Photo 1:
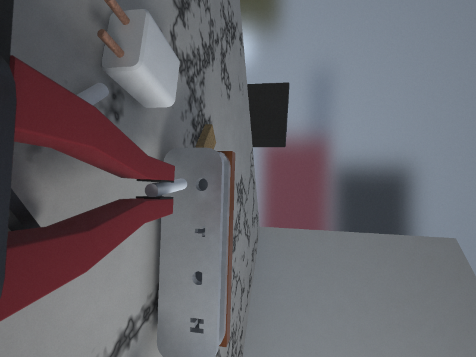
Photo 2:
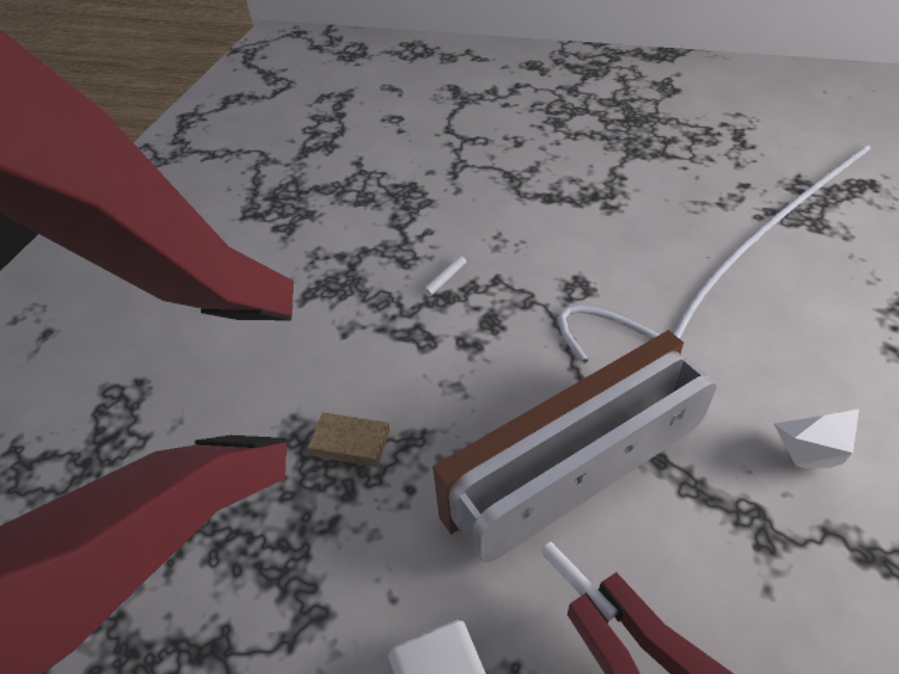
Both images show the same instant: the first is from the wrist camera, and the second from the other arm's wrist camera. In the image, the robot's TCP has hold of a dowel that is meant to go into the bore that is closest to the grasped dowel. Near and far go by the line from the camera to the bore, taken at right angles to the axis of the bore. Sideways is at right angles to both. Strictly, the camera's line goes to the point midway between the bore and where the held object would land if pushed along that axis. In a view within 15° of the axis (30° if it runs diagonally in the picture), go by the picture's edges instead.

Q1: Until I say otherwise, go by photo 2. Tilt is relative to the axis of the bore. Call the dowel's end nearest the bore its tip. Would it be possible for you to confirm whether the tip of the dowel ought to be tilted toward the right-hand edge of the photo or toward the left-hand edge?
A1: It ought to be tilted toward the right-hand edge.
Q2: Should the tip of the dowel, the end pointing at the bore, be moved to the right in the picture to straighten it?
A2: Yes
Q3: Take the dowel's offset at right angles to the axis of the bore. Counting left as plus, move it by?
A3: -3 mm
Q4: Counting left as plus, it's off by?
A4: 3 mm
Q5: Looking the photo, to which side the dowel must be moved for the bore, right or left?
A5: Right
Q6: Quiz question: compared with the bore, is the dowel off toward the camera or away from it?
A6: Away from it
